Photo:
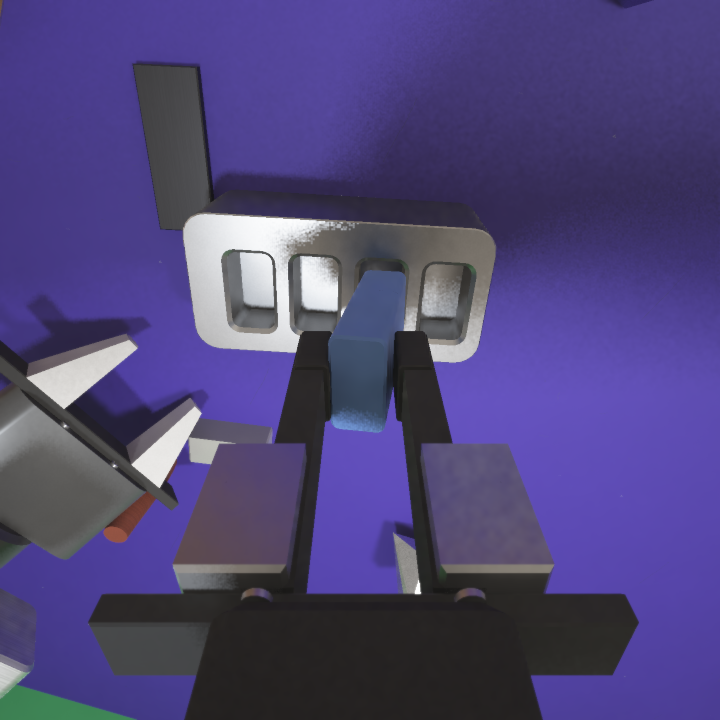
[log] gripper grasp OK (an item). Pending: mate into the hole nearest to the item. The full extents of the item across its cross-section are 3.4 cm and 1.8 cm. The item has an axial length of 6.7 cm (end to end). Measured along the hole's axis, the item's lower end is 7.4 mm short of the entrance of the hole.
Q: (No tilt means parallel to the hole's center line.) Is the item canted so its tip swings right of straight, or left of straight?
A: Right

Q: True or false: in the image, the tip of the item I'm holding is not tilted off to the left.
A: True

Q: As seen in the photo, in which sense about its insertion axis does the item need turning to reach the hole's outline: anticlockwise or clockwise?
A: clockwise

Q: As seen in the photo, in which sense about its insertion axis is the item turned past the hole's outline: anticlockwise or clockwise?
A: anticlockwise

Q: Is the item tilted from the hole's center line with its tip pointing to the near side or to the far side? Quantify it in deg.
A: far side, 2°

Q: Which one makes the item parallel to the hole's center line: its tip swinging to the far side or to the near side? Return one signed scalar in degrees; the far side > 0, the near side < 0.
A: -2

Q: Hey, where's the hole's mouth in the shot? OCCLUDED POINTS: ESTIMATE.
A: [379, 301]

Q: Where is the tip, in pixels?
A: [383, 308]

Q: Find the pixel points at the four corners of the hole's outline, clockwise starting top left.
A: [359, 261], [405, 263], [398, 338], [355, 336]

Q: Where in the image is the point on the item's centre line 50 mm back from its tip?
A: [365, 361]

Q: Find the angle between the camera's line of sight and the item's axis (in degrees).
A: 22°

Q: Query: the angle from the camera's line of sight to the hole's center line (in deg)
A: 23°

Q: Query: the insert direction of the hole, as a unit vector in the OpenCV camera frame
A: [0.04, -0.50, 0.86]

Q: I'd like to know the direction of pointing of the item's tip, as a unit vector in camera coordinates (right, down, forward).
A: [0.16, -0.46, 0.87]

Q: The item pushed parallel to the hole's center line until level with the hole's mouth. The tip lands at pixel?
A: [383, 301]

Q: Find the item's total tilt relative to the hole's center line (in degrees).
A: 7°
